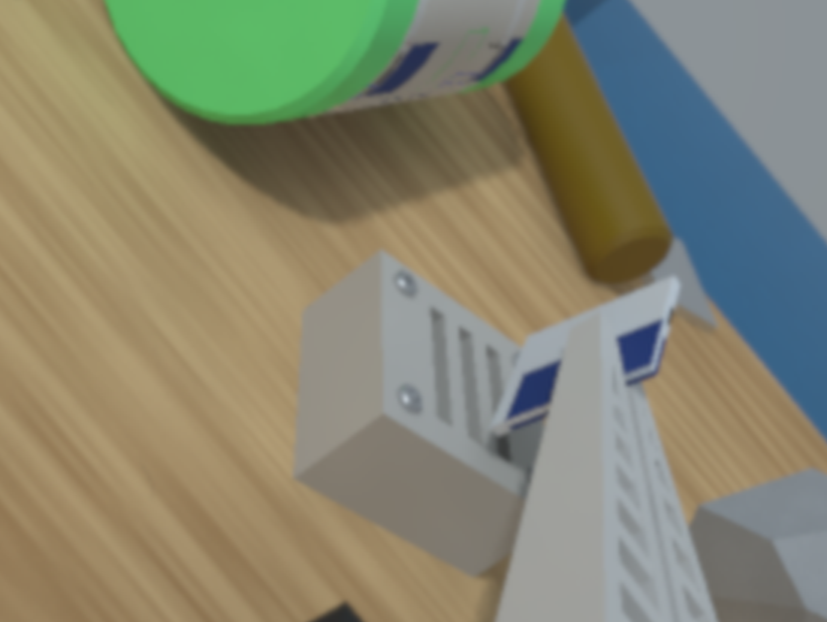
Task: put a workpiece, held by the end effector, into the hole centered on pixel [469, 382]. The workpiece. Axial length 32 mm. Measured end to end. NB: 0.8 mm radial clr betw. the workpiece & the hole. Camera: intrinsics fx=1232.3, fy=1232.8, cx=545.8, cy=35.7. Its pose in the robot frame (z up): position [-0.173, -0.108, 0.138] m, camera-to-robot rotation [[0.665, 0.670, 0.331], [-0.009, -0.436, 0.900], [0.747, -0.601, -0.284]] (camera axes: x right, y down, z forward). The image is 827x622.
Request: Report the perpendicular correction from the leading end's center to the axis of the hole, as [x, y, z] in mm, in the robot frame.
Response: [-3.0, 3.5, 0.0]

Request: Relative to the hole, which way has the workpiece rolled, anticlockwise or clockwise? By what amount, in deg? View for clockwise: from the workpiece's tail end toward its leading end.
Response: 20° clockwise

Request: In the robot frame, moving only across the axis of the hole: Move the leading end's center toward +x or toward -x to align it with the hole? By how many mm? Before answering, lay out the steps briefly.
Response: Move toward the bottom of the picture ≈ -4.4 mm, along [0.85, -0.53, 0.00]
Move away from the viewer ≈ 1.4 mm, along [0.53, 0.85, 0.00]
x: -4.4 × 0.85 + 1.4 × 0.53 = -3.0 mm
So: 3.0 mm -x

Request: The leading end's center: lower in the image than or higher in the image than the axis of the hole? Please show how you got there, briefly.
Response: Leading end at (512, 384), hole at (469, 382)
Gap along the axis ≈ 7.5 mm
Pushed straight in, it lands at (480, 406)
Its miss has a component of 25.6 px toward the bottom of the picture
Scale that way ≈ 5.78 px/mm
Offset = 25.6 / 5.78 = 4.4 mm
So: Lower

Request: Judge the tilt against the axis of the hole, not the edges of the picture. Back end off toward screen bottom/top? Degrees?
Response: Toward screen bottom, 11°

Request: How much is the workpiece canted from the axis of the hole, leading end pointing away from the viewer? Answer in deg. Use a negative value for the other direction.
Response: +7

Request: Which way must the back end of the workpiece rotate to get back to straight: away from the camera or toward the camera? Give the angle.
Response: Away from the camera, 7°

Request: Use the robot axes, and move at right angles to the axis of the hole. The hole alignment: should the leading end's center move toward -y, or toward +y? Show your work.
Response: Move toward the bottom of the picture ≈ -4.4 mm, along [0.85, -0.53, 0.00]
Move away from the viewer ≈ 1.4 mm, along [0.53, 0.85, 0.00]
y: -4.4 × -0.53 + 1.4 × 0.85 = 3.5 mm
So: +y

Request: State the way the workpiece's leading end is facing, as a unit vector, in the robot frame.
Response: [-0.10, 0.20, -0.98]

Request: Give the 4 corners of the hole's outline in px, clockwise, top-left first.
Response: (458, 324), (471, 334), (482, 446), (467, 437)

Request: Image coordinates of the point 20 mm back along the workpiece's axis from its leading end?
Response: (606, 346)

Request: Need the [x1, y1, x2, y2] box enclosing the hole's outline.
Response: [458, 324, 482, 446]

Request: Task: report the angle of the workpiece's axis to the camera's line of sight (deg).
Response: 57
